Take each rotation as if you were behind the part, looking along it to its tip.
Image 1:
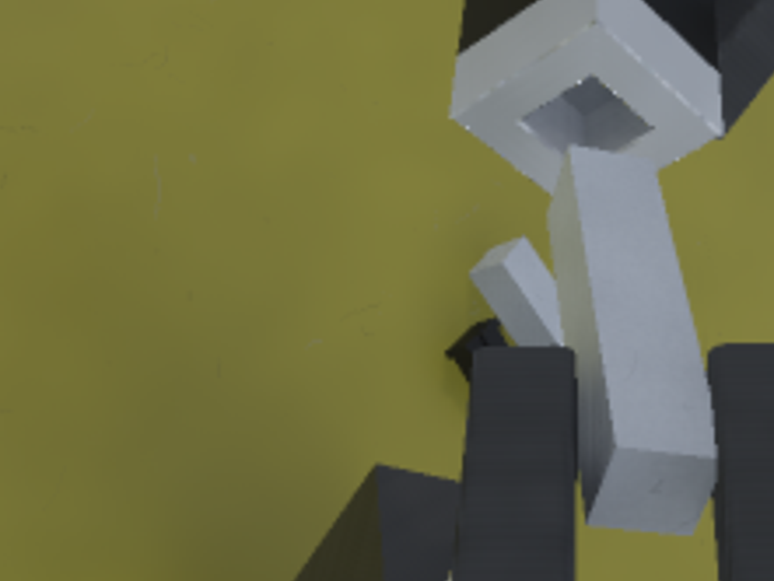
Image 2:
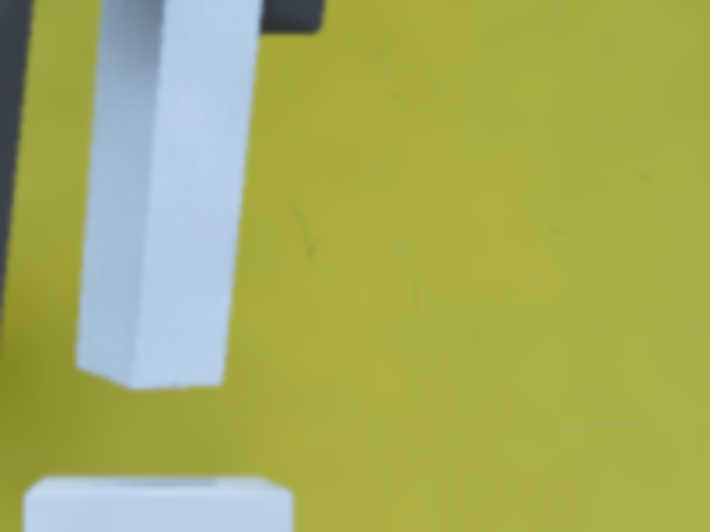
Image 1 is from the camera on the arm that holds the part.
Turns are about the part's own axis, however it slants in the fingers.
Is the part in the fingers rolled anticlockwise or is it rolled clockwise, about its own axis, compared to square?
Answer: clockwise
